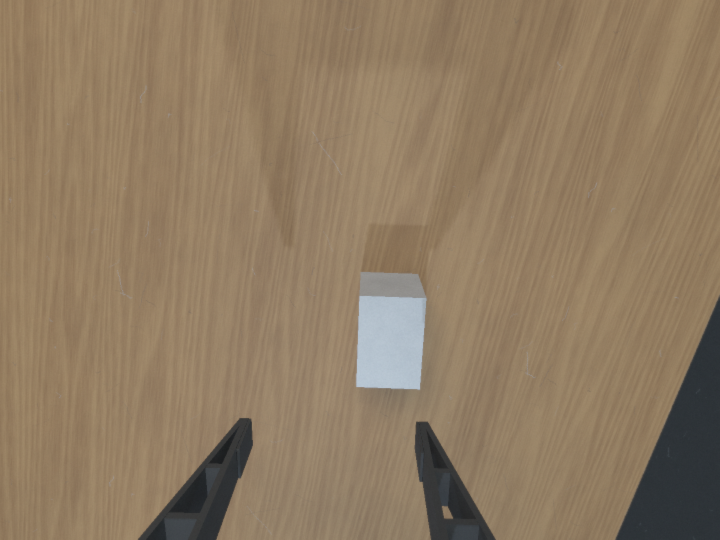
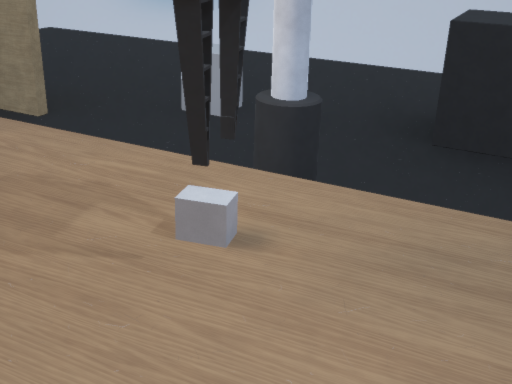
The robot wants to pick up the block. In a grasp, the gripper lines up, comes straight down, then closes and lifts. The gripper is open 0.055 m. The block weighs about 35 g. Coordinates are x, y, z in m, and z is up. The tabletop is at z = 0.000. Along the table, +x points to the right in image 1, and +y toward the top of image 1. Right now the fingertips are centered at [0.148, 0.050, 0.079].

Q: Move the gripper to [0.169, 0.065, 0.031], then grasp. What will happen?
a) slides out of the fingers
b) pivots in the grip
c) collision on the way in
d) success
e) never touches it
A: d

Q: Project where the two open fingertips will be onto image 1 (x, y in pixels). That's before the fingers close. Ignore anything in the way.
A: [325, 336] and [456, 338]

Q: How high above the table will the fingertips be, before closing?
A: 0.031 m
